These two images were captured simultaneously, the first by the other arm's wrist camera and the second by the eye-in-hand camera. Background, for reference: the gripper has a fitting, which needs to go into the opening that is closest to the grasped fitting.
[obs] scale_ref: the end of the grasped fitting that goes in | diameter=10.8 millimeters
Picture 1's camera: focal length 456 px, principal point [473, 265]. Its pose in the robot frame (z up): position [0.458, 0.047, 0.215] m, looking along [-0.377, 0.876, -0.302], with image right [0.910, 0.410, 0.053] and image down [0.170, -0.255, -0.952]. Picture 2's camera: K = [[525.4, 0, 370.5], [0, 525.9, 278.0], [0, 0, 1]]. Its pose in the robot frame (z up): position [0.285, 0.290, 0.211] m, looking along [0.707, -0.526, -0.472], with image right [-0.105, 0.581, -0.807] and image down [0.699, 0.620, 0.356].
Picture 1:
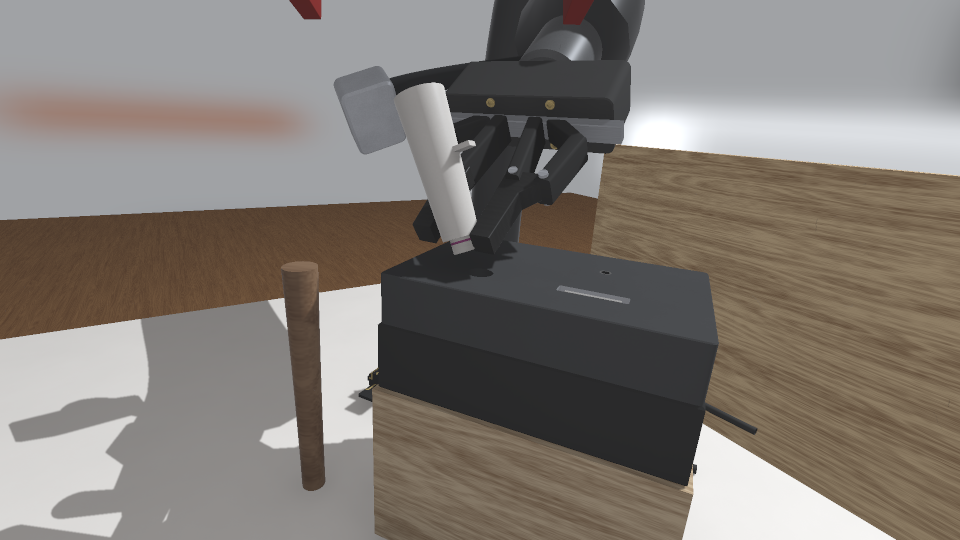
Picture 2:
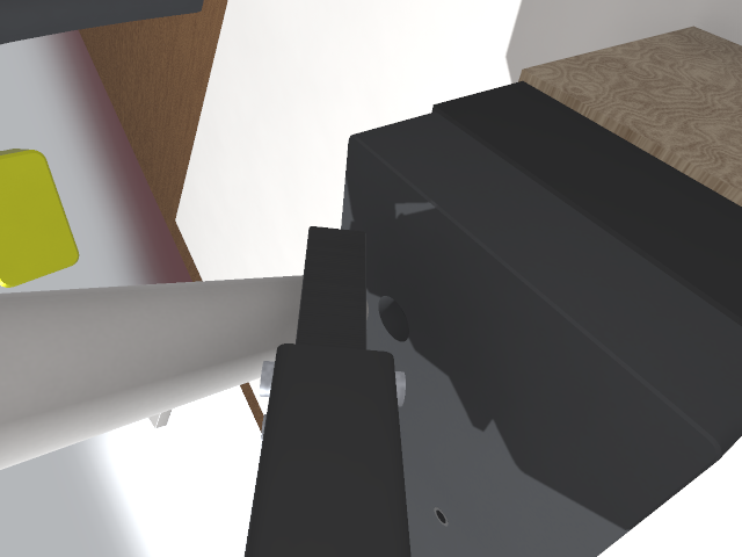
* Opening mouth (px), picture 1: [480, 272]
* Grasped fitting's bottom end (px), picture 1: [465, 251]
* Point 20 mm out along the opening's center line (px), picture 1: [482, 230]
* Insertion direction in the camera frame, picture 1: [-0.05, 0.95, 0.30]
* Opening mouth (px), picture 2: [393, 319]
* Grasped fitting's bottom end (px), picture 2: [351, 307]
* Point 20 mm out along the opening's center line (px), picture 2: [324, 353]
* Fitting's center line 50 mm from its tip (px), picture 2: [142, 350]
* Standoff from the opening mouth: 10.1 mm
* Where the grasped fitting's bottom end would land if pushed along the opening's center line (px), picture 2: [386, 291]
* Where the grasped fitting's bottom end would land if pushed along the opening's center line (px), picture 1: [464, 272]
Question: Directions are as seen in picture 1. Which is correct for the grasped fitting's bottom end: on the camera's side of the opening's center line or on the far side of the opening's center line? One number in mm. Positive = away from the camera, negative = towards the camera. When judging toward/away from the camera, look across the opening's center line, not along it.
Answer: -1.4
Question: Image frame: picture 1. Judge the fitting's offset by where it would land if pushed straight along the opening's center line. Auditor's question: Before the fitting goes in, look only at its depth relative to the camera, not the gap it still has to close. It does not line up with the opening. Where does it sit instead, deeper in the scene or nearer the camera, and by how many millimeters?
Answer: Nearer the camera, 1.4 mm
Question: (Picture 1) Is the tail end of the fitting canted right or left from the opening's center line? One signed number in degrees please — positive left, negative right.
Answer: 20
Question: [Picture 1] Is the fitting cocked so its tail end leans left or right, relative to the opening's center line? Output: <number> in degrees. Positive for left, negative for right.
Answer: 20
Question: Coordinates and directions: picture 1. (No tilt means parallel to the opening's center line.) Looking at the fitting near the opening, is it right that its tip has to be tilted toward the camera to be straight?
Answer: No
